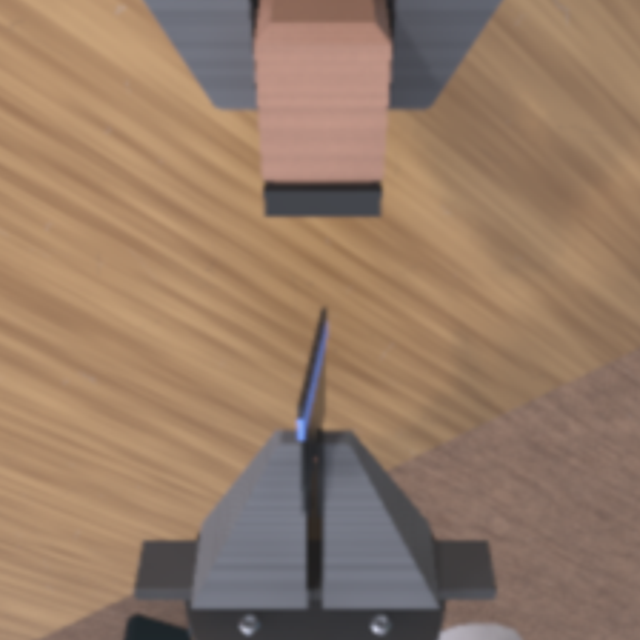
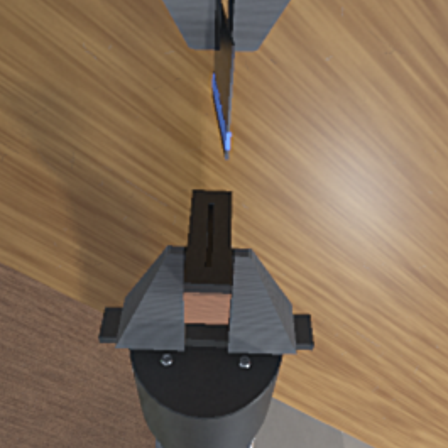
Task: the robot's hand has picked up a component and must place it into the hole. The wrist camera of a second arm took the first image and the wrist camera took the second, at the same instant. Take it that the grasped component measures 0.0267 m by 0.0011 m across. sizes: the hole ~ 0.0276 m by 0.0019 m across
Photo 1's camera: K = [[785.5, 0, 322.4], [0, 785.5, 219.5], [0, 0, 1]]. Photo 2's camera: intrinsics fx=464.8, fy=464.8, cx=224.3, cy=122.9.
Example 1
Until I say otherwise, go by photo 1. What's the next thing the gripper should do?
Swing the component's tail end 2° away from the camera, pivoting on its leading end. Turn it 10° clockwise, as seen from its tail end. Move the component 2.0 mm right. Then push it straight in.

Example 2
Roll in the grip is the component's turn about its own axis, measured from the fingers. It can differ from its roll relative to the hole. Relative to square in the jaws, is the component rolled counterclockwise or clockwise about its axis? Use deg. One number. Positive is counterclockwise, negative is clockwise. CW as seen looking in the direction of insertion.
10
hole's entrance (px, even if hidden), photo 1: (322, 135)
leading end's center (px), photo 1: (312, 353)
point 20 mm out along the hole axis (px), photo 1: (322, 231)
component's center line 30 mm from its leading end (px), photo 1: (313, 445)
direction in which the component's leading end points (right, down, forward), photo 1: [0.00, -0.79, -0.61]
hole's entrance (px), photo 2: (210, 232)
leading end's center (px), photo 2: (219, 125)
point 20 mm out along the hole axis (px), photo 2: (211, 196)
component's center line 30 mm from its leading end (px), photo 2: (223, 37)
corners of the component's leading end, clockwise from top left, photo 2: (212, 97), (215, 96), (228, 159), (224, 159)
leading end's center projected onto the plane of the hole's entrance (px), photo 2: (215, 233)
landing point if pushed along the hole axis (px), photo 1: (310, 136)
